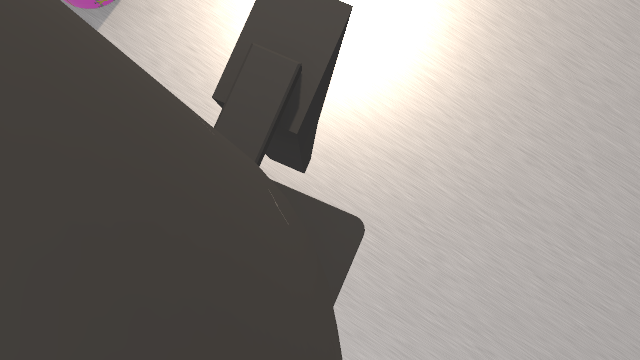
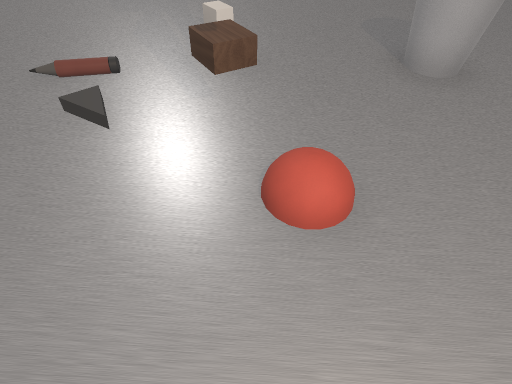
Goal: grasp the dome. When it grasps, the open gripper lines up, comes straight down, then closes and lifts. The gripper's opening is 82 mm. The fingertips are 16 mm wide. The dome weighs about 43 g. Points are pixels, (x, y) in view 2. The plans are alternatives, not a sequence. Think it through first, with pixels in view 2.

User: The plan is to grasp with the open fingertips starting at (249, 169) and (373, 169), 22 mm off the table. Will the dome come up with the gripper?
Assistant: Way in: clear.
The fingers overlap it by 11 mm from their tips.
They meet a corner or a slope.
That's too steep for friction to hold.
Answer: No.

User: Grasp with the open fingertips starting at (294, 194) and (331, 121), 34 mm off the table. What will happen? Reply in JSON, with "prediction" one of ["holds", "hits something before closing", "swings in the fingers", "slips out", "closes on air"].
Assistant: Way in: clear.
Between the pads: nothing. They close 2 mm short of it.
Answer: {"prediction": "closes on air"}
